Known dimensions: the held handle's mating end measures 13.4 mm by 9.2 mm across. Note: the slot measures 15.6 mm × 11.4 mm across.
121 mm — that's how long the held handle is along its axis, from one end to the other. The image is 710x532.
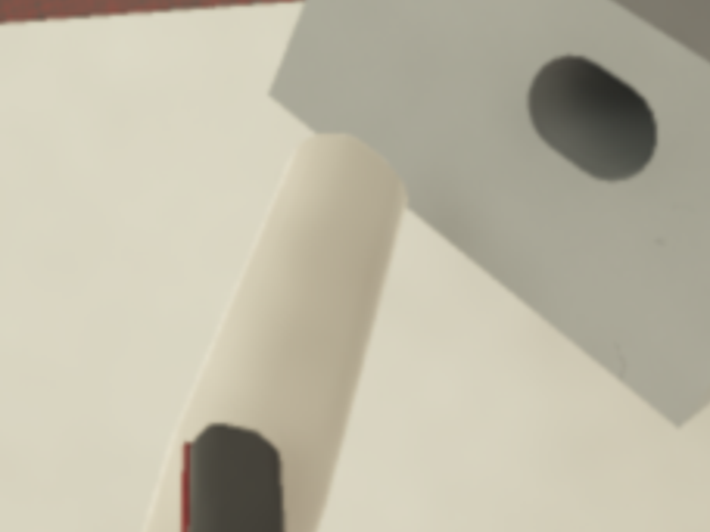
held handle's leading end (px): (355, 163)
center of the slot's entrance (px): (590, 118)
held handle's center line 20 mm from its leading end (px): (317, 272)
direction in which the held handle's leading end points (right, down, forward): [0.27, -0.49, 0.83]
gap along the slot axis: 17.5 mm
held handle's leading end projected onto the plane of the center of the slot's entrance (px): (446, 131)
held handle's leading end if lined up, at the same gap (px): (503, 152)
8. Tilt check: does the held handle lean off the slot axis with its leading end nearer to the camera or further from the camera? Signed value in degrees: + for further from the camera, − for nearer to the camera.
17
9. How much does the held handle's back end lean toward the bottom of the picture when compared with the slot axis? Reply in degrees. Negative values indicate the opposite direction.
26
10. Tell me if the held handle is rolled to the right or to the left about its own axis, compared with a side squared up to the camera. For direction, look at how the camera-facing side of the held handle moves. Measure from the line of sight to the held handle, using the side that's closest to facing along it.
right
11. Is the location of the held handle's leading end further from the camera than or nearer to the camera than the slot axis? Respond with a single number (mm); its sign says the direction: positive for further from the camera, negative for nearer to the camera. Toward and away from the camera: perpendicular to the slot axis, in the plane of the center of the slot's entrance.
18.2
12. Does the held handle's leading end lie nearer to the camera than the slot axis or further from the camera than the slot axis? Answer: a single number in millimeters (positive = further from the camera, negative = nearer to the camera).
18.2
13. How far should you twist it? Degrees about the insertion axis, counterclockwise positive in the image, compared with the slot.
+18
